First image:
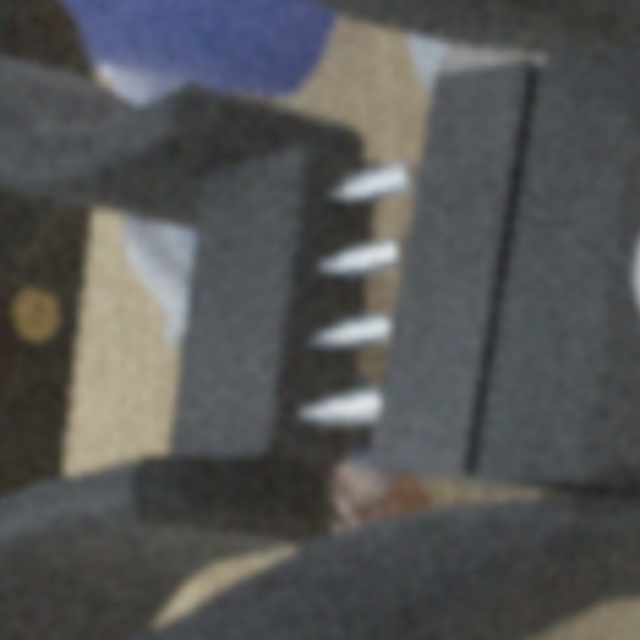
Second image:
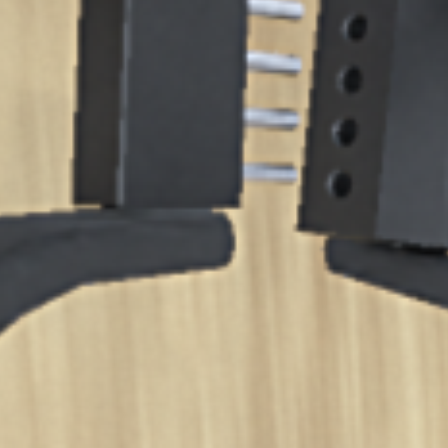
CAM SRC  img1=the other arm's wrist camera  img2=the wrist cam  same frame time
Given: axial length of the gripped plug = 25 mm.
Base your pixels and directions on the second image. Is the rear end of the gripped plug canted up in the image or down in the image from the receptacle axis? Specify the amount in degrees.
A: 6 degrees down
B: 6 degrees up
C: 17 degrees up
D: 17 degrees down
A
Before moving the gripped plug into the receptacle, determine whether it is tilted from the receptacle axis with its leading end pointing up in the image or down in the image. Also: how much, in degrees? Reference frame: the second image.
Up, 6 degrees
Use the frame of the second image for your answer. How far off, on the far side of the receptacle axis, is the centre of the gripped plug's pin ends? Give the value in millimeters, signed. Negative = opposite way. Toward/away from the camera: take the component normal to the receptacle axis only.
0.2
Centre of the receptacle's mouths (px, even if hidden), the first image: (467, 284)
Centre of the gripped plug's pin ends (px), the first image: (402, 287)
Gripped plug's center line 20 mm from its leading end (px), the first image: (253, 320)
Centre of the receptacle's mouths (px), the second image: (347, 105)
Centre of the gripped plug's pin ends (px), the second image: (292, 92)
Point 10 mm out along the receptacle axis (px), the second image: (281, 89)
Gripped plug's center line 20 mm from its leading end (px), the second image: (140, 80)
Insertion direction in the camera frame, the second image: [0.61, 0.15, 0.78]
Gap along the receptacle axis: 8.2 mm
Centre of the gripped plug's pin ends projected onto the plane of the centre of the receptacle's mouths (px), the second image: (345, 105)
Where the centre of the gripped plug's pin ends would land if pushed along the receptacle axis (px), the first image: (470, 285)
